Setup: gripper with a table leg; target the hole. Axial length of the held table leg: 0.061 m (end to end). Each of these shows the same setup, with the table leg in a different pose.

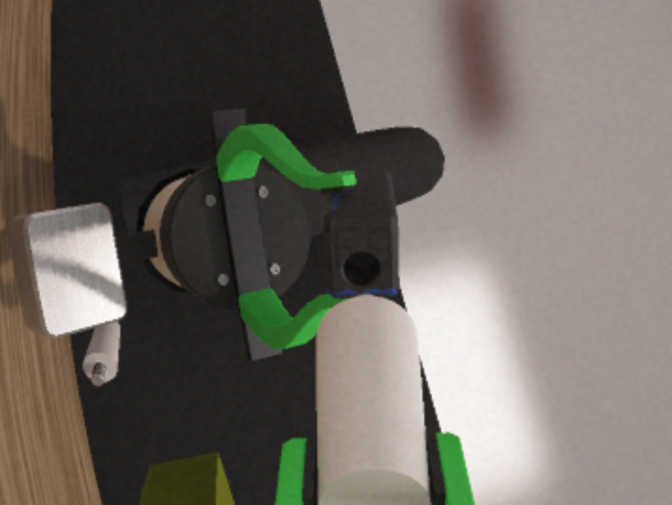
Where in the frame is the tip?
(365, 308)
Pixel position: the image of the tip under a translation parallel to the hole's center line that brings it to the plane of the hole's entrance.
(365, 272)

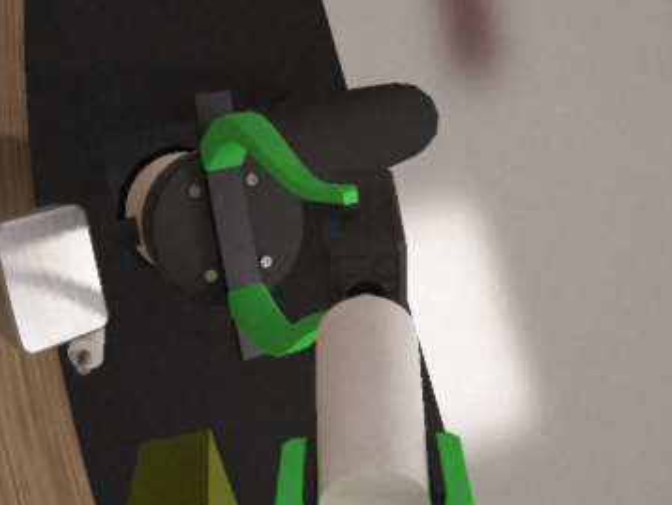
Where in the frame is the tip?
(365, 308)
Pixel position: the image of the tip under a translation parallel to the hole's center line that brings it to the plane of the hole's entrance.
(365, 300)

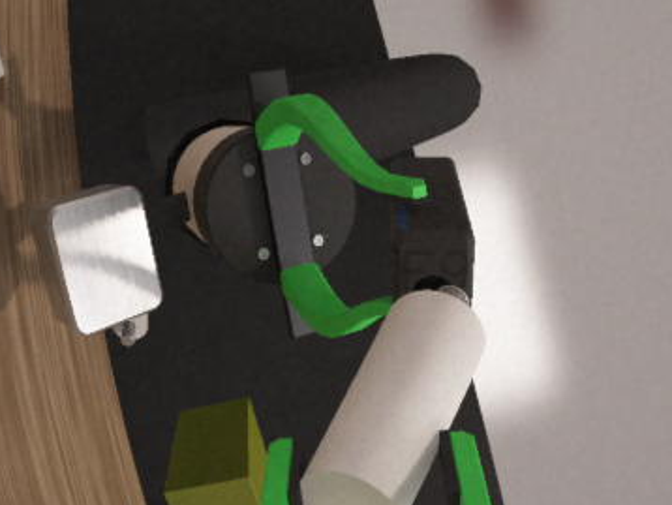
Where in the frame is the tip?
(451, 299)
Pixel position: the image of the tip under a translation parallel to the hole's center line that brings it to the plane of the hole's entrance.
(448, 280)

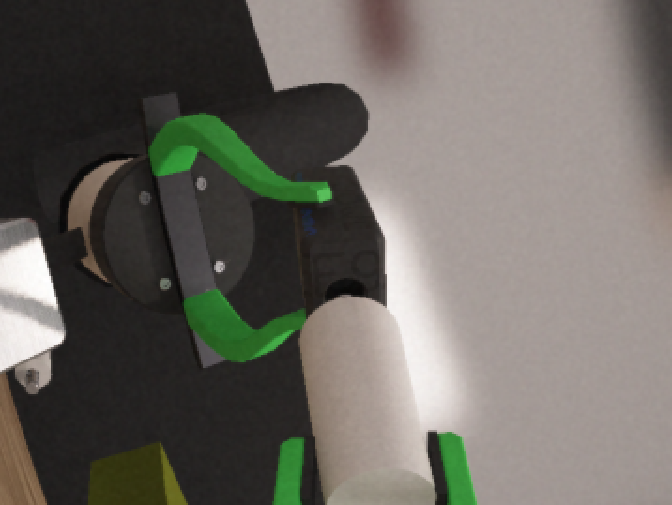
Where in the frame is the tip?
(344, 309)
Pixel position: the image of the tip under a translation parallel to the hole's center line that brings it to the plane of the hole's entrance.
(343, 303)

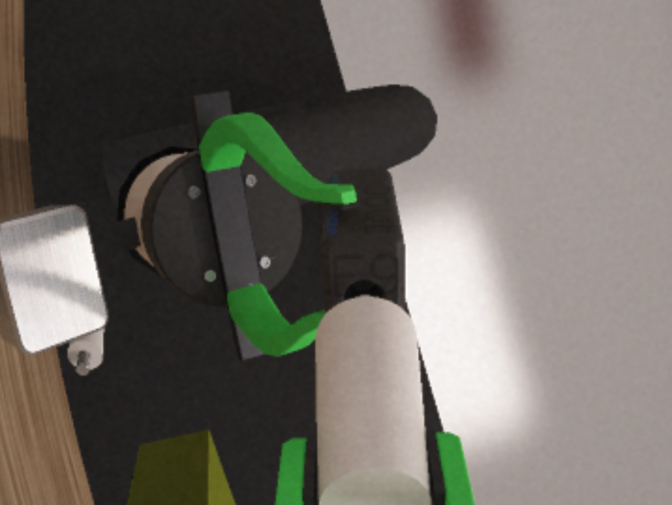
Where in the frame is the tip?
(364, 309)
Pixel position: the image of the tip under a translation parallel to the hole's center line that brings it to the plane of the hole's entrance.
(364, 299)

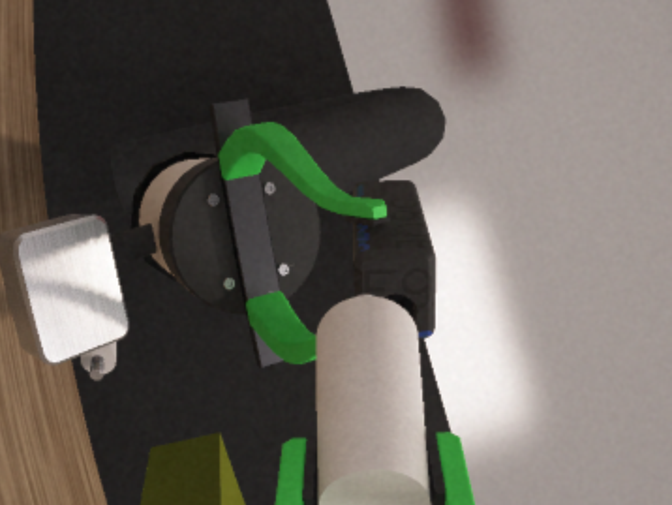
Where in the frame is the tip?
(365, 308)
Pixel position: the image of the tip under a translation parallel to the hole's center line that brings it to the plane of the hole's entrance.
(365, 298)

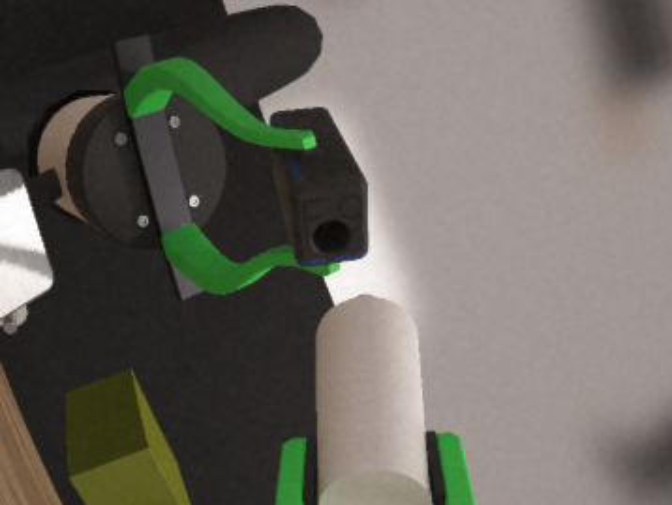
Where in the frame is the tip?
(365, 308)
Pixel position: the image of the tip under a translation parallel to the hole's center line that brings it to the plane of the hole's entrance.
(345, 257)

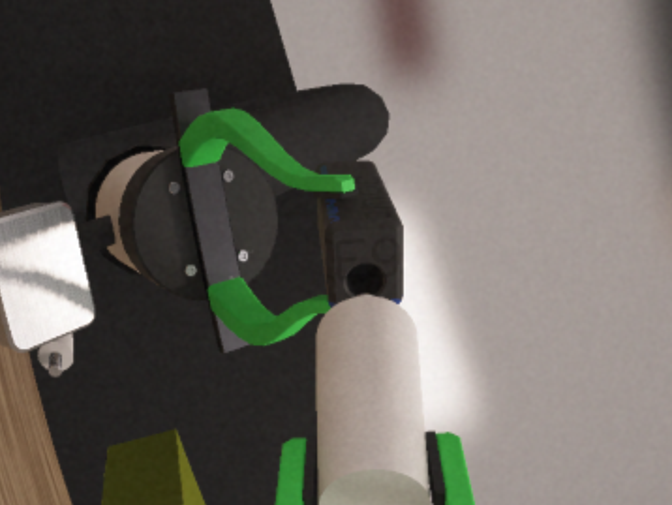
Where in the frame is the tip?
(365, 308)
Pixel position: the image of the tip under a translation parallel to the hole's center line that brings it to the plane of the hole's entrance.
(359, 280)
